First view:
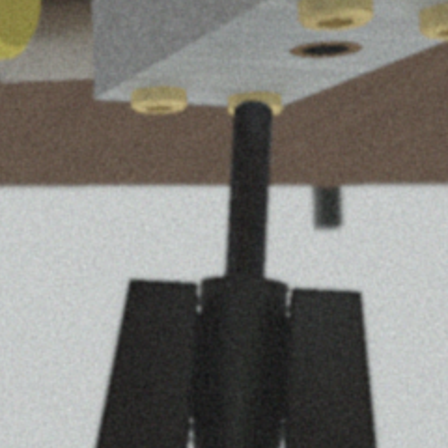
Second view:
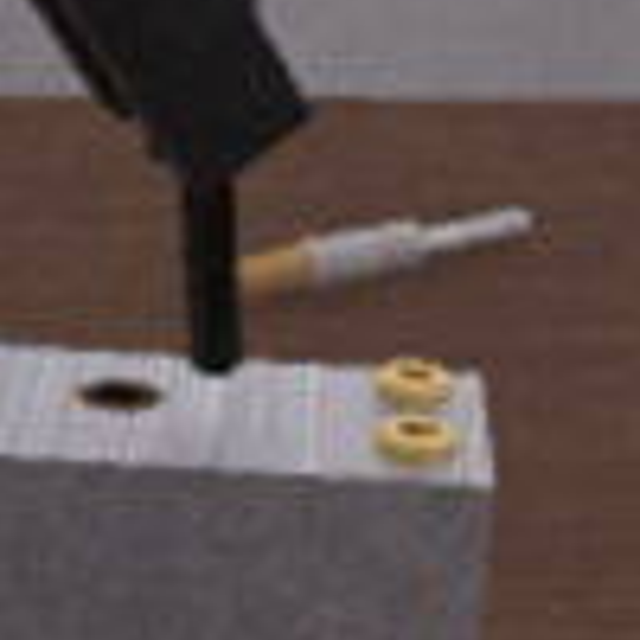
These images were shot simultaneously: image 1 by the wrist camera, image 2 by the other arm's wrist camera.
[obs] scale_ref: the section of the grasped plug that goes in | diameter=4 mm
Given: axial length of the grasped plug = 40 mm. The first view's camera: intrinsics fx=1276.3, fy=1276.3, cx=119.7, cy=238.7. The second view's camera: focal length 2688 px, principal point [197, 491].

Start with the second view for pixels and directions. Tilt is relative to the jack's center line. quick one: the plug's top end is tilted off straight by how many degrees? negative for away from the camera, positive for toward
+7°
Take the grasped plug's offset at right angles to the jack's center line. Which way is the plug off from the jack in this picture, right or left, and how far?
Right, 7 mm
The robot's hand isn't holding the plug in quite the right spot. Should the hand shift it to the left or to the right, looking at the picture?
It should shift it to the left.
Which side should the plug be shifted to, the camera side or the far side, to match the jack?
The far side, 4 mm.
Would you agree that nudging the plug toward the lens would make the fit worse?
Yes
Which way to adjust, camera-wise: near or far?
Far.
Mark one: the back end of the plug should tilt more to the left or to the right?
right
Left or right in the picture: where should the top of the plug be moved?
Right
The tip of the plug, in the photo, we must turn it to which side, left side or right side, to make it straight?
left
